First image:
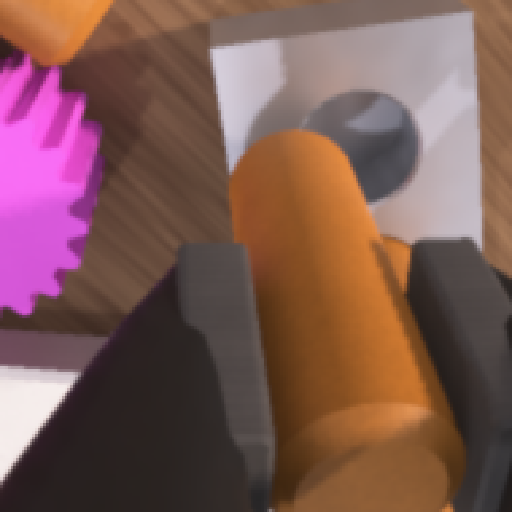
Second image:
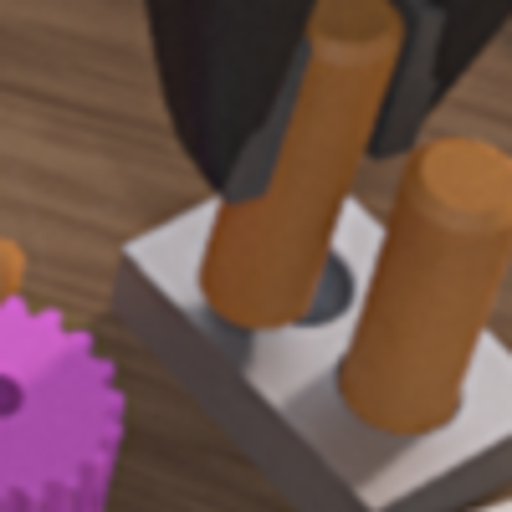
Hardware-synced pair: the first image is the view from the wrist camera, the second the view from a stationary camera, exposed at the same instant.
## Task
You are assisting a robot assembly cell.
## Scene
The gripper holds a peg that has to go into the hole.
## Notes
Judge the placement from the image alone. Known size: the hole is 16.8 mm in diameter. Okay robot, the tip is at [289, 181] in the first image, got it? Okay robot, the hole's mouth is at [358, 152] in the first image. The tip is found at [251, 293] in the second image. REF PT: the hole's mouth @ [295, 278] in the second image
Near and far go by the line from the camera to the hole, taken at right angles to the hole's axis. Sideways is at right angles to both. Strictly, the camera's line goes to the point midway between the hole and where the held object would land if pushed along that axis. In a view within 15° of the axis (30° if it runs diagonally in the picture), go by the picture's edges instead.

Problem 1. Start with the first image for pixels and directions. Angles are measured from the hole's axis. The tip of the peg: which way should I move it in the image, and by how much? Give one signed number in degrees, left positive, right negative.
-2°

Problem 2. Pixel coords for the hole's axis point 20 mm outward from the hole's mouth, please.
[382, 221]

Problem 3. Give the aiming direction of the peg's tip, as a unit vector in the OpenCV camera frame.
[0.00, -0.33, 0.94]

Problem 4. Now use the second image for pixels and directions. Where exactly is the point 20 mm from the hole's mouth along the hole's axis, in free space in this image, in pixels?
[321, 189]

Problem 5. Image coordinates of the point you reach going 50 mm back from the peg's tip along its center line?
[329, 52]

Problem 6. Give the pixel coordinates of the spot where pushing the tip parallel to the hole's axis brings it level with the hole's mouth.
[247, 311]

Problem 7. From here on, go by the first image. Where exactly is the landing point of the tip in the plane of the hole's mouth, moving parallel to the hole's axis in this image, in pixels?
[287, 168]

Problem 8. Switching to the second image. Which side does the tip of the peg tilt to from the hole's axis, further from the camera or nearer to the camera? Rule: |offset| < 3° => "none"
none

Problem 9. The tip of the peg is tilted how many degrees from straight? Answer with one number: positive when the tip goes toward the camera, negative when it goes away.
+2°
